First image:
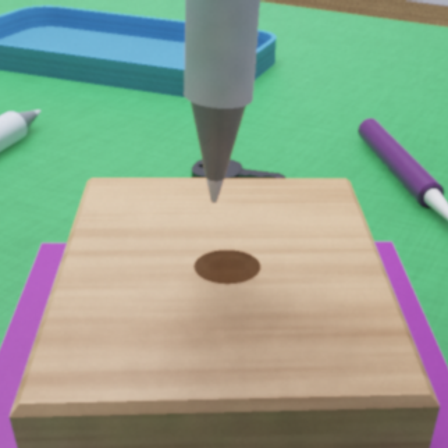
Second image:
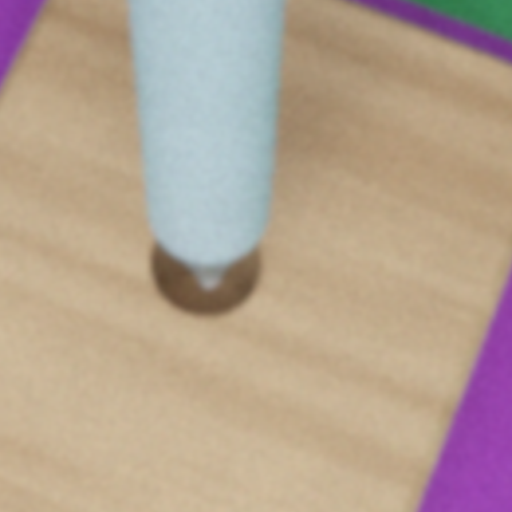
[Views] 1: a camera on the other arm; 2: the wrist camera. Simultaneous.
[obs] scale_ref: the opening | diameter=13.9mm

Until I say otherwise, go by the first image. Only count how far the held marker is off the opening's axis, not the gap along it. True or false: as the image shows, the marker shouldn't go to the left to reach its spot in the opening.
True
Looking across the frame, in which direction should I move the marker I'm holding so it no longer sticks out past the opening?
To the right.
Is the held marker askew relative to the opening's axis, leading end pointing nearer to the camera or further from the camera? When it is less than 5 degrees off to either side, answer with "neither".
neither
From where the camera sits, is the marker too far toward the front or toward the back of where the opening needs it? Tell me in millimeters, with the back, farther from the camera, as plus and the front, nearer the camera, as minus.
+6.2 mm
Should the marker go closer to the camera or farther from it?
Closer
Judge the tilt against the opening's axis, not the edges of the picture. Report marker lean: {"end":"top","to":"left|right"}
{"end":"top","to":"right"}
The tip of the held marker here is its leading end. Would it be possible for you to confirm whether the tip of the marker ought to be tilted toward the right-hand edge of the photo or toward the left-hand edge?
It ought to be tilted toward the right-hand edge.
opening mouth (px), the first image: (227, 266)
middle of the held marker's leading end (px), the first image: (214, 201)
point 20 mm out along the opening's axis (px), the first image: (227, 175)
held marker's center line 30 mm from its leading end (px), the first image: (220, 47)
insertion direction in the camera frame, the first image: [-0.04, 0.80, 0.60]
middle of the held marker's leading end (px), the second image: (209, 283)
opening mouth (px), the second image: (206, 263)
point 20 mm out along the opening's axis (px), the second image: (213, 201)
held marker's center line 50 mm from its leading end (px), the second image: (207, 74)
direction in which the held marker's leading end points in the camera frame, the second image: [0.00, 0.37, 0.93]
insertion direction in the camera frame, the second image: [-0.04, 0.34, 0.94]
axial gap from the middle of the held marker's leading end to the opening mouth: 11.6 mm
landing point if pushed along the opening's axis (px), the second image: (205, 315)
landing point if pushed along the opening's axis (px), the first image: (214, 251)
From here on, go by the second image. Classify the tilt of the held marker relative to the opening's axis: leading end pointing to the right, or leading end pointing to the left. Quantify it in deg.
right, 3 degrees
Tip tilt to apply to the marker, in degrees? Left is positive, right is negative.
+3°
